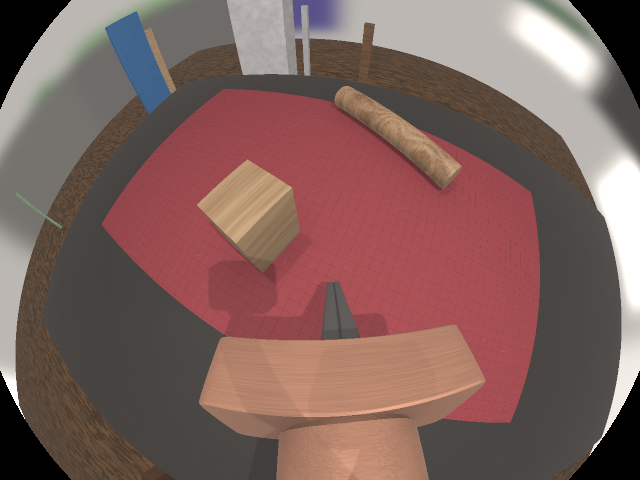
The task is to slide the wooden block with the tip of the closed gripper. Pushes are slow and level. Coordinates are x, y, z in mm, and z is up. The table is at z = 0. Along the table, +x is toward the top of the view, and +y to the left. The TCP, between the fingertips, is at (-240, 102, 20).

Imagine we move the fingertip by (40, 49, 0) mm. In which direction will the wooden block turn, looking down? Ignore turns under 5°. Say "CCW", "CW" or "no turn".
no turn

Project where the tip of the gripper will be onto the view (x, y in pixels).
(272, 236)

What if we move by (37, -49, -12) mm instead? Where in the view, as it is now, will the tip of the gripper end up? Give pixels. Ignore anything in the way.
(386, 244)

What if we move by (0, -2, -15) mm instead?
(334, 288)

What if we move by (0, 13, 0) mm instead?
(314, 285)

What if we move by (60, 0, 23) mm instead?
(332, 199)
